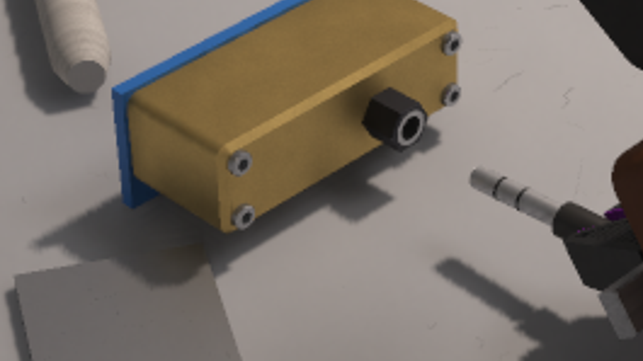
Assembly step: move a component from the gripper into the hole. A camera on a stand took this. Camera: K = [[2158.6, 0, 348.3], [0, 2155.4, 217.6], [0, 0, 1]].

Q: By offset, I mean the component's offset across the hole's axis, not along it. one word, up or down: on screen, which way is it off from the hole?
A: down
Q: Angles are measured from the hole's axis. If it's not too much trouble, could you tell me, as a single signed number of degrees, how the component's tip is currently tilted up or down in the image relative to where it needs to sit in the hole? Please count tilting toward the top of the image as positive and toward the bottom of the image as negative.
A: -2°
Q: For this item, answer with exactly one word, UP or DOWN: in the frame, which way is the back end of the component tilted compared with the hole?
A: UP
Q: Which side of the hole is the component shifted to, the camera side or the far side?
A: The camera side, 2.9 mm.
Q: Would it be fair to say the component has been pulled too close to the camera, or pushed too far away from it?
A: pulled
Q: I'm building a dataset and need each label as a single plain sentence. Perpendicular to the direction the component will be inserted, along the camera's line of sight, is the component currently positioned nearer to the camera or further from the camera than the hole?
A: It is positioned nearer to the camera.
